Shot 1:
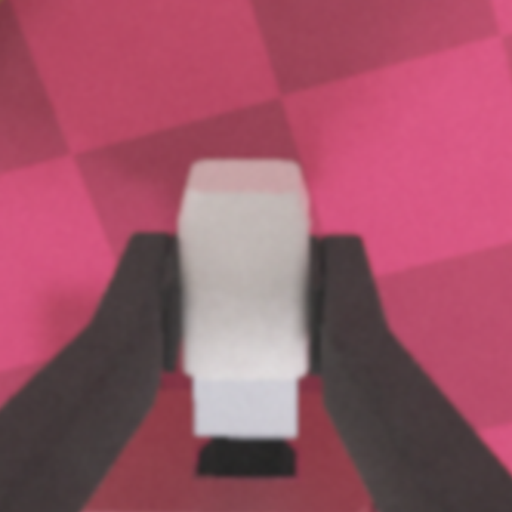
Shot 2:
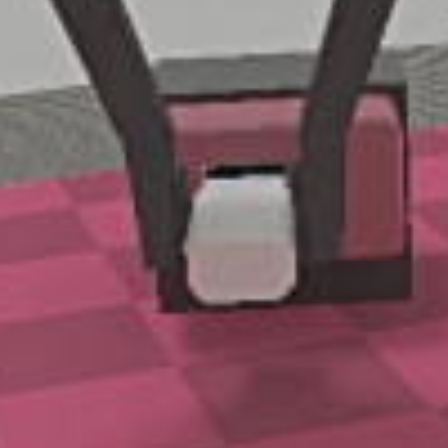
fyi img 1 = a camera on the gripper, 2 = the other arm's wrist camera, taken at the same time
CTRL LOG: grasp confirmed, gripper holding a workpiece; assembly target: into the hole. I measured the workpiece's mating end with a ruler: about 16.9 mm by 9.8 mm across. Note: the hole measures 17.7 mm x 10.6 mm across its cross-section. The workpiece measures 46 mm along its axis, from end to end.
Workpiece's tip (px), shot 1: (247, 417)
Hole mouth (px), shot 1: (247, 455)
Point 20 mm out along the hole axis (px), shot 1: (246, 359)
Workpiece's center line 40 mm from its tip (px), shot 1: (245, 211)
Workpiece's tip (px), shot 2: (245, 199)
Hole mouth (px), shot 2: (246, 188)
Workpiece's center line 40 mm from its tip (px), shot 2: (241, 260)
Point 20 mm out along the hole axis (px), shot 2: (244, 215)
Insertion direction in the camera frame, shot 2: [-0.07, -0.36, 0.93]
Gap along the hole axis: 8.1 mm
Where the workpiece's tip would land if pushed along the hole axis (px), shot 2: (246, 188)
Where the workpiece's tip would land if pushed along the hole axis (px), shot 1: (247, 455)
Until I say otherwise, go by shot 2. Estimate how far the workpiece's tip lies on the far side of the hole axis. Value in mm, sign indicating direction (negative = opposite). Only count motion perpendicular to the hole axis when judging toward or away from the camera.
0.1
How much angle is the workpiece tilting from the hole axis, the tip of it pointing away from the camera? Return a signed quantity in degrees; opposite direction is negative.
-0.1
